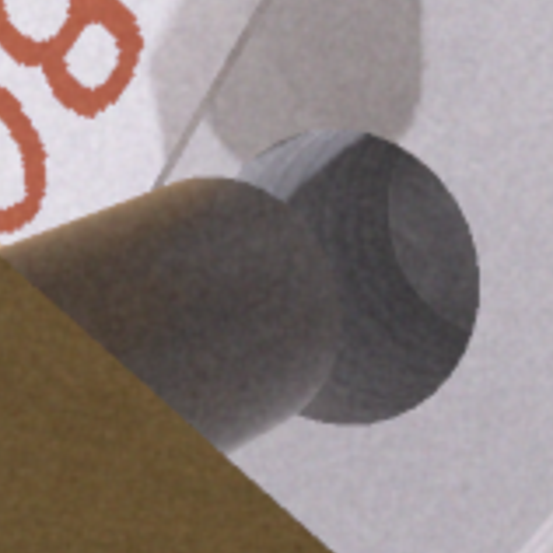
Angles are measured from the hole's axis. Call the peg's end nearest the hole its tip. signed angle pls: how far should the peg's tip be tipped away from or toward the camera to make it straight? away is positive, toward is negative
-3°

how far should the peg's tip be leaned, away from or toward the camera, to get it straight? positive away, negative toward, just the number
-3°

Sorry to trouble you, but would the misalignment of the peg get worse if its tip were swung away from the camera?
Yes

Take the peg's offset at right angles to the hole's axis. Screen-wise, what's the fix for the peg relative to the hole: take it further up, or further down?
Take it further down on the screen.

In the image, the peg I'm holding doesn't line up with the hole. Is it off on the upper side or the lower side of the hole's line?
upper

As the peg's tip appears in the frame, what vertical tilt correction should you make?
Tip tilted down
